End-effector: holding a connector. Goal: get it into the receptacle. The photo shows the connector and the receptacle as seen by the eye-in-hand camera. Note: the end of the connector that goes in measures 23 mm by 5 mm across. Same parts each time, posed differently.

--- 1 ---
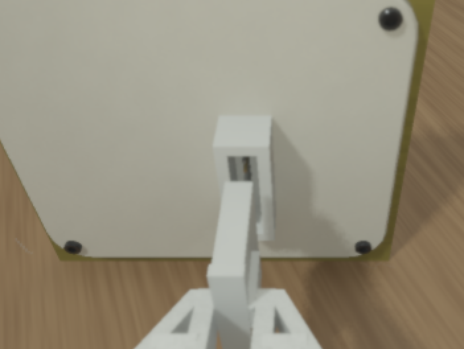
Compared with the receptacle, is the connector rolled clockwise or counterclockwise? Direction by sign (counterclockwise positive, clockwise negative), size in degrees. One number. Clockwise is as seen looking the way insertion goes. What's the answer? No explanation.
0
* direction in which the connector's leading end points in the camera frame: [0.00, -0.63, 0.77]

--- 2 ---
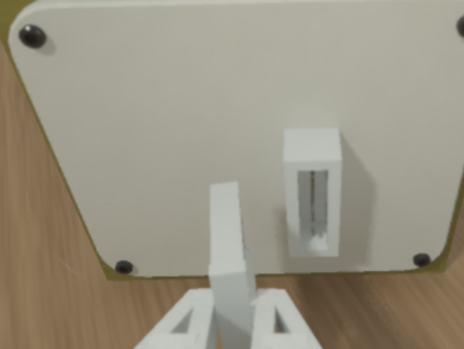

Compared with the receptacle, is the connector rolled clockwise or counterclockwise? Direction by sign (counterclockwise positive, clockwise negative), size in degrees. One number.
-1
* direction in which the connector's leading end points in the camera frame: [-0.15, -0.61, 0.78]

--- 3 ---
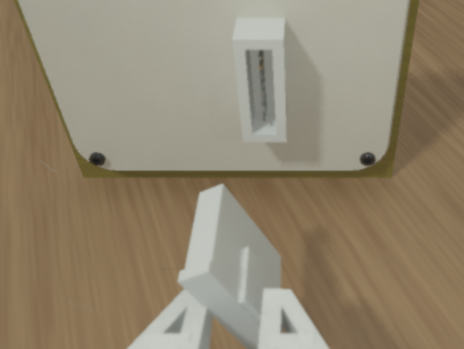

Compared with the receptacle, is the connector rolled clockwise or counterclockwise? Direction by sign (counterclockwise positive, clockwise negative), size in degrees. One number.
26
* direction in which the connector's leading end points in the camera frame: [-0.03, -0.58, 0.81]

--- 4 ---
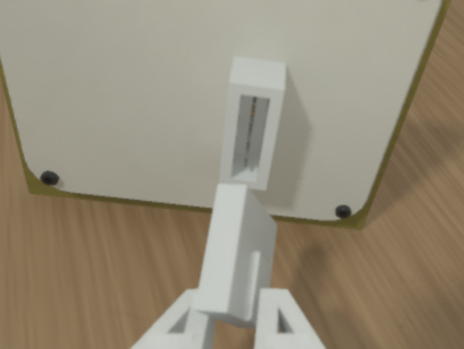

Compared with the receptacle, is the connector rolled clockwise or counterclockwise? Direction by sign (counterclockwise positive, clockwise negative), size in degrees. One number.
19
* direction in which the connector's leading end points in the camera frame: [0.10, -0.88, 0.46]

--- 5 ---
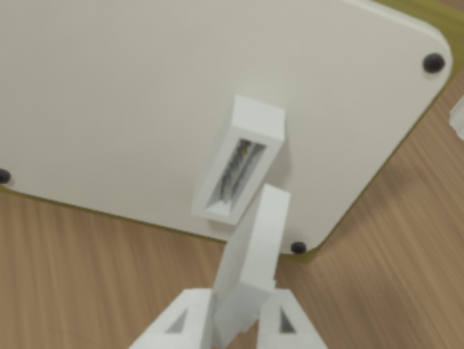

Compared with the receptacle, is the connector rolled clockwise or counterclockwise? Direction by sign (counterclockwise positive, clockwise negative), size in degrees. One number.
-1
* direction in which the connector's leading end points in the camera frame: [0.14, -0.65, 0.74]

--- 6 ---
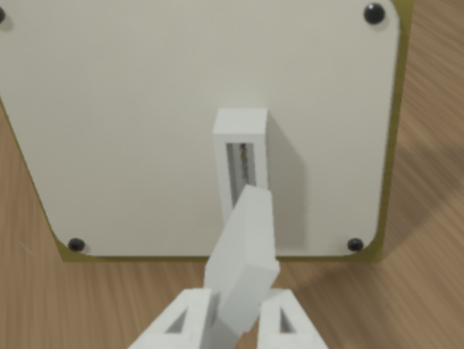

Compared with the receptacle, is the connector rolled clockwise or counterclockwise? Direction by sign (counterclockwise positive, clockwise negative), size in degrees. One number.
-25
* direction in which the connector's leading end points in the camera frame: [-0.09, -0.52, 0.85]
